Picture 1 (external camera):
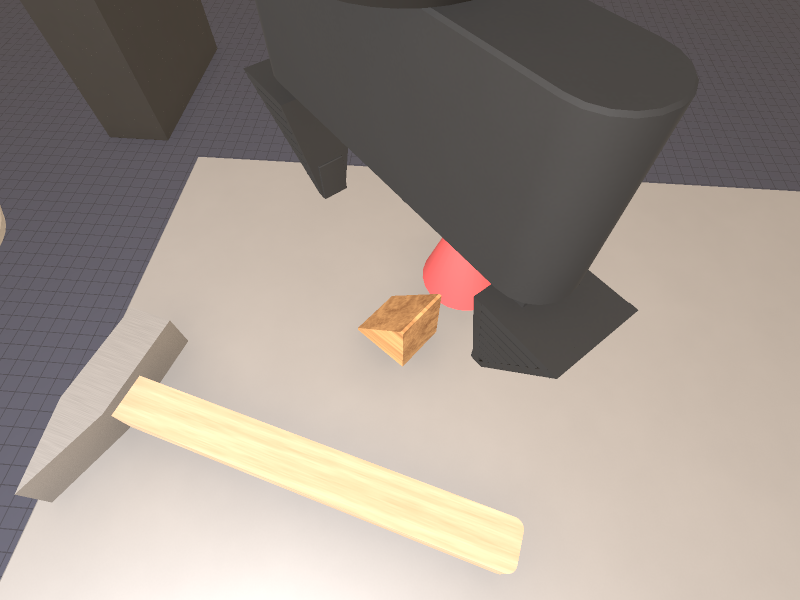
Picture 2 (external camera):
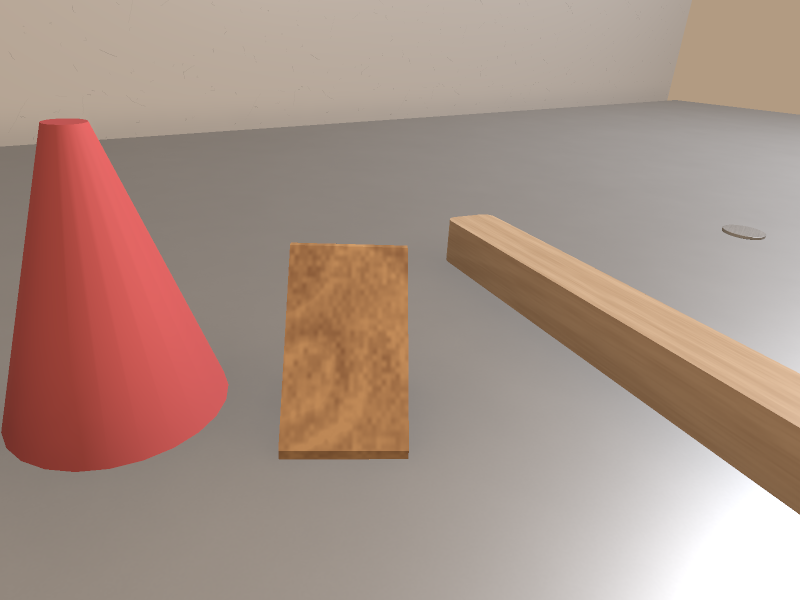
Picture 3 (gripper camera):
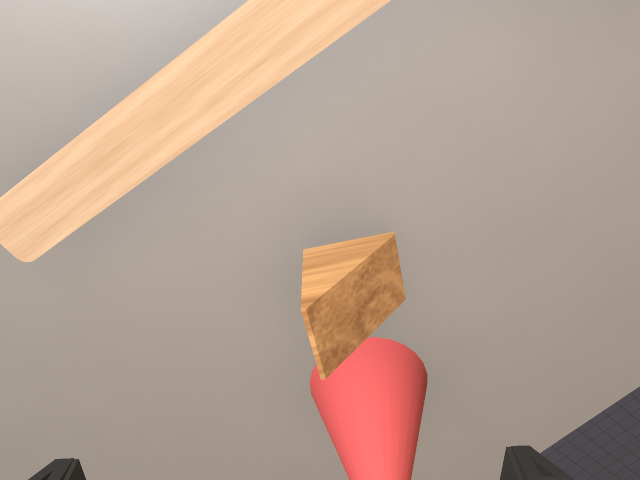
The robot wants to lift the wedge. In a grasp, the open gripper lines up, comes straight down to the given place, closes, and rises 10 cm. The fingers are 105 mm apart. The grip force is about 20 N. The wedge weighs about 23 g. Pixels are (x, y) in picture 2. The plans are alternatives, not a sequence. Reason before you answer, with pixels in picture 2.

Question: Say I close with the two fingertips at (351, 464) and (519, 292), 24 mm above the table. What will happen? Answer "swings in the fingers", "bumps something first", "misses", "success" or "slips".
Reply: Way in: clear.
Between the pads: nothing. They close 8 mm to the side of it.
Answer: misses

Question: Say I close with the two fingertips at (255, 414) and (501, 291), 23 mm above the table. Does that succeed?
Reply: Way in: clear.
The fingers overlap it by 19 mm from their tips.
They meet a corner or a slope.
That's too steep for friction to hold.
Answer: No.
